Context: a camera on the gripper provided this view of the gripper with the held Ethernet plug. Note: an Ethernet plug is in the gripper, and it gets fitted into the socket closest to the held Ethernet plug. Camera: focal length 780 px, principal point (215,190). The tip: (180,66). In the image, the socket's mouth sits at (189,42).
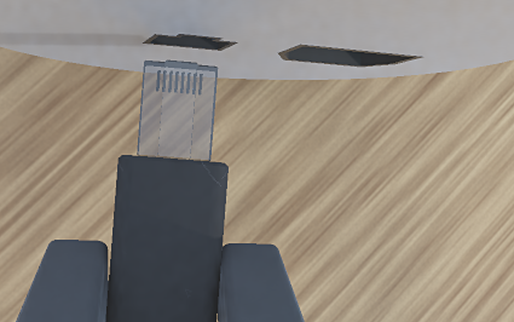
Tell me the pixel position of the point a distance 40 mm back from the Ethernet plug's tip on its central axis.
(161,314)
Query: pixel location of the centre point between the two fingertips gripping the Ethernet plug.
(163,277)
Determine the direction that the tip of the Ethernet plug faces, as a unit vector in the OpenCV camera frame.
[0.08, -1.00, -0.01]
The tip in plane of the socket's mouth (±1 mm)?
No
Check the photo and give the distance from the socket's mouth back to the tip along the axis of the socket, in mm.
3.9 mm
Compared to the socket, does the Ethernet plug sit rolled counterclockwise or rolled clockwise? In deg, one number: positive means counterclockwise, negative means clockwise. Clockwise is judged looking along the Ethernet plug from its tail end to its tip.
14
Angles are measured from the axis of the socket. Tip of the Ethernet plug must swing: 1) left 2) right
1
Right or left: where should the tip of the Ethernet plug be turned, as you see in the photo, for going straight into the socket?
left
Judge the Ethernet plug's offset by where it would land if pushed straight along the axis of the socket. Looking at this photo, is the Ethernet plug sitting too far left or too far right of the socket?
It's sitting too far left.
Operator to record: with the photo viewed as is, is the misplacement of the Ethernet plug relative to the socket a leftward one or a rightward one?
Leftward
